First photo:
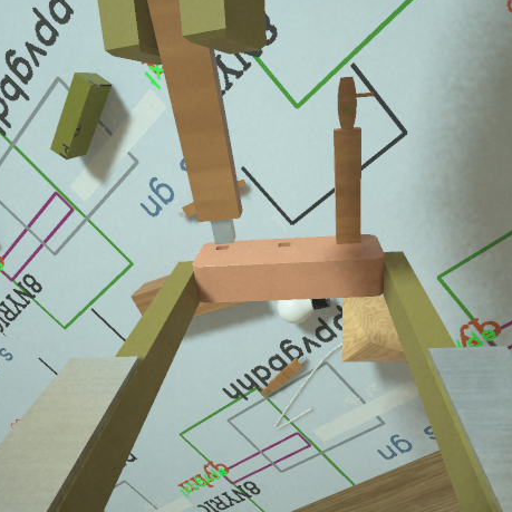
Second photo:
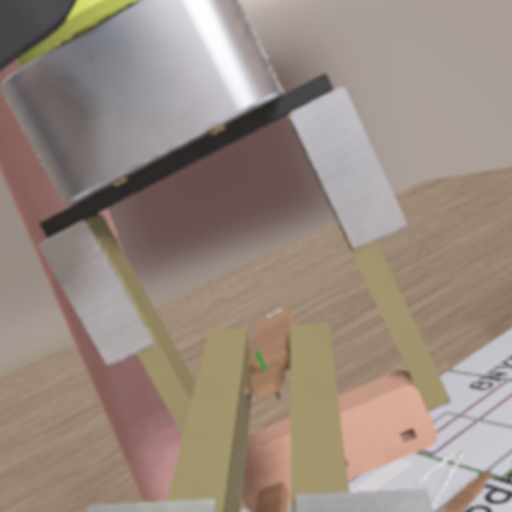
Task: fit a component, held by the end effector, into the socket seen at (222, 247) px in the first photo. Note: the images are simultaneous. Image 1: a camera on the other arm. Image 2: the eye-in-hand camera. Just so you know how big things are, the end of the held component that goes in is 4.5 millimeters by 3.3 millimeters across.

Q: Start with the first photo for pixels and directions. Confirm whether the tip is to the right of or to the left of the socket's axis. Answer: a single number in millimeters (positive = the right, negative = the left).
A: 1.3

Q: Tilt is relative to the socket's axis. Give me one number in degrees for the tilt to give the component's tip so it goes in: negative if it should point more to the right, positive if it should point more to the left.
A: +3°

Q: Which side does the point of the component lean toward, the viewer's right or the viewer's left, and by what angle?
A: The viewer's right, 3°

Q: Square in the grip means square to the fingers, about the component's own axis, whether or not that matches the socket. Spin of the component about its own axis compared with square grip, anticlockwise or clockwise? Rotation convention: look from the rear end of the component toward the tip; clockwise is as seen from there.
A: Anticlockwise

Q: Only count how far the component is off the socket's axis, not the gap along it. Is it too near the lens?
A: Yes

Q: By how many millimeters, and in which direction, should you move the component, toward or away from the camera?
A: 66.1 mm away from the camera

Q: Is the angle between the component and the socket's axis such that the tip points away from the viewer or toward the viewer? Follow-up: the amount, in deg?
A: Away, 1 degree

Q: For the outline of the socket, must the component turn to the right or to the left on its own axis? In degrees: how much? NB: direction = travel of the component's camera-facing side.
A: Unclear from this view: somewhere between 14 degrees left and 13 degrees right. I'd look again from closer, or from another side.

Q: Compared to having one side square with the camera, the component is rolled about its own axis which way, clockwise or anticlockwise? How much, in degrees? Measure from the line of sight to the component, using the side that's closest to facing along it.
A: Unclear from this view: somewhere between 33 degrees clockwise and 5 degrees clockwise. I'd look again from closer, or from another side.
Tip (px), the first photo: [225, 240]
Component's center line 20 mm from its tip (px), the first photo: [208, 157]
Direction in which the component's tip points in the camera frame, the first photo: [0.12, 0.89, 0.43]
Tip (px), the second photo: [277, 316]
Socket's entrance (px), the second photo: [408, 435]
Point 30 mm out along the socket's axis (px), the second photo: [420, 478]
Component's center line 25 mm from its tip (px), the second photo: [274, 338]
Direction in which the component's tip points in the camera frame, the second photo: [0.05, -0.20, 0.98]
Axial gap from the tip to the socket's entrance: 29.0 mm
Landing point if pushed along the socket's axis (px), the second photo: [282, 293]
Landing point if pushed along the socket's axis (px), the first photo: [240, 341]

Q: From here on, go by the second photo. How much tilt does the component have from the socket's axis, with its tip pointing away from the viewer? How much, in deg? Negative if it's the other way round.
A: 3

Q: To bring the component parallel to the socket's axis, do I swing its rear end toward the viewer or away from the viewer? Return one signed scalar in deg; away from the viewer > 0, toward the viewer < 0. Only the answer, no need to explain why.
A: 3
